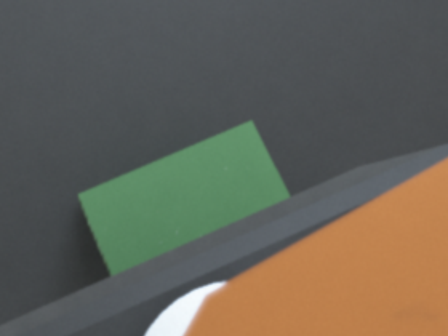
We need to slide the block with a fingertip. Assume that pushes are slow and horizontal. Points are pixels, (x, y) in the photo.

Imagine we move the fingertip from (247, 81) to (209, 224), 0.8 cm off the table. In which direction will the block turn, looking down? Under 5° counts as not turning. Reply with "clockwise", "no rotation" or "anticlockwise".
clockwise
